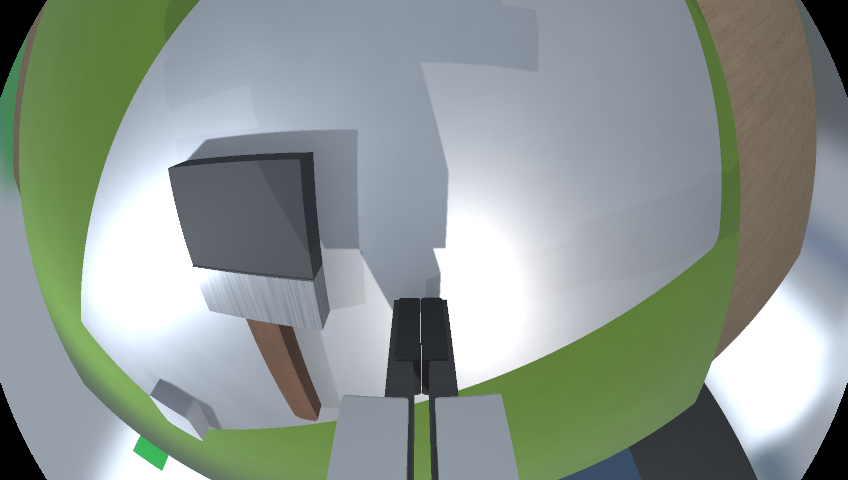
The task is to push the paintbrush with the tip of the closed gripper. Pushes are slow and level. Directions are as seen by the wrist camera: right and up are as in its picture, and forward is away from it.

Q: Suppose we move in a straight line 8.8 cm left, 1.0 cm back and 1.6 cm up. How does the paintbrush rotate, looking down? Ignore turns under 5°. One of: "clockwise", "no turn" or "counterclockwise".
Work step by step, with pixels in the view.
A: The push goes from [420, 318] to [224, 277].
In the view, it goes mostly left.
The center of mass is at [262, 301]. Projected to the push's height, it's at [259, 304].
The push's line passes above the center of mass.
Pushing left, above the center of mass, turns it counterclockwise.
Answer: counterclockwise
